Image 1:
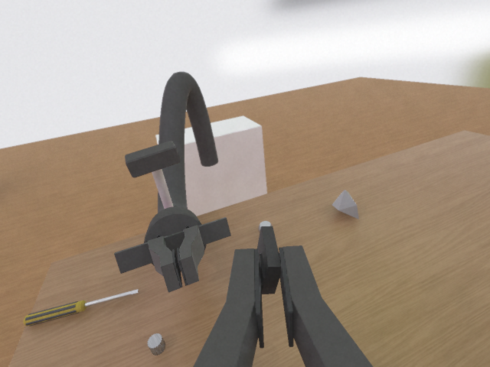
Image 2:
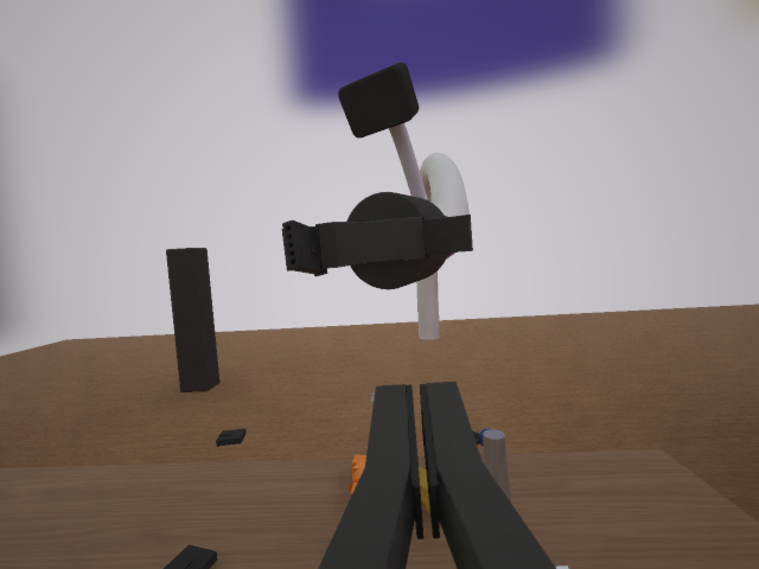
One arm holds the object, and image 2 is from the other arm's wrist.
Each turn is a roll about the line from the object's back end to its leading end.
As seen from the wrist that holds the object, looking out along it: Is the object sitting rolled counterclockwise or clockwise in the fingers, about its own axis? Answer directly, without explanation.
Clockwise
